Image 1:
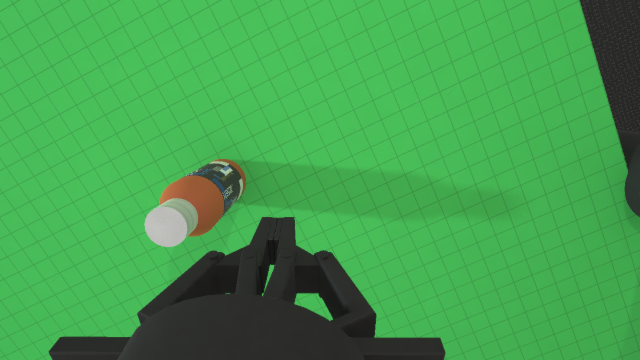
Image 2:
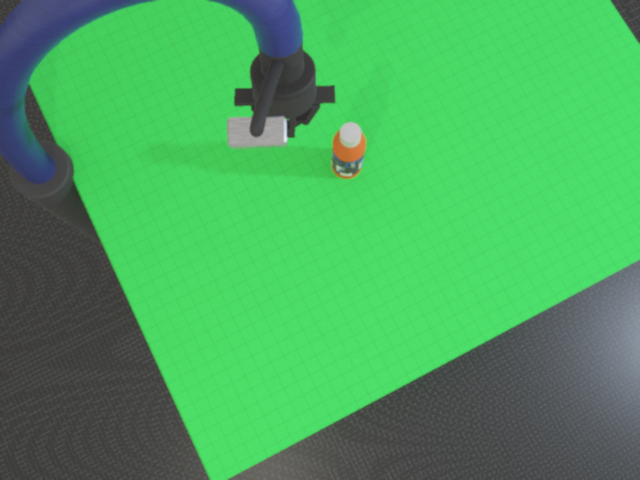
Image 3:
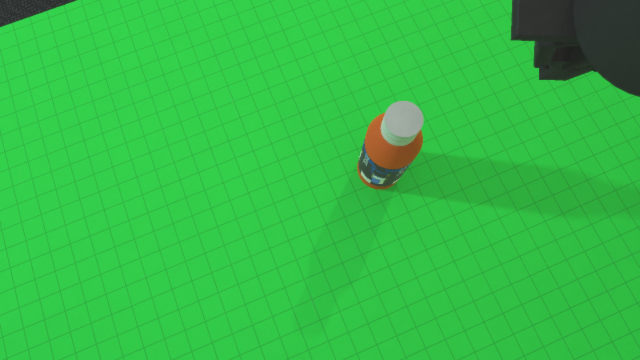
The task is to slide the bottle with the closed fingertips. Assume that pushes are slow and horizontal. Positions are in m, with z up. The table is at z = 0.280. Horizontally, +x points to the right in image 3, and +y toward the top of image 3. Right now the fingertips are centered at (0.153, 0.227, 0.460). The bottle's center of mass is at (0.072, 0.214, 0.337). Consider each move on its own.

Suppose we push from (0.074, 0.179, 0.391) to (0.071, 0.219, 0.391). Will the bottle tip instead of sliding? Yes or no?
Yes

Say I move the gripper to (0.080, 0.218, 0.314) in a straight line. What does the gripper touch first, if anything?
The bottle

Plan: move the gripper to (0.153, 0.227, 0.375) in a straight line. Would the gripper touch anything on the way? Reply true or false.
false

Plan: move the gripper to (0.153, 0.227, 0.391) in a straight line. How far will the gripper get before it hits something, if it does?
All the way

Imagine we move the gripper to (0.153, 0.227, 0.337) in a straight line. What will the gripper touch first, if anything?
Nothing
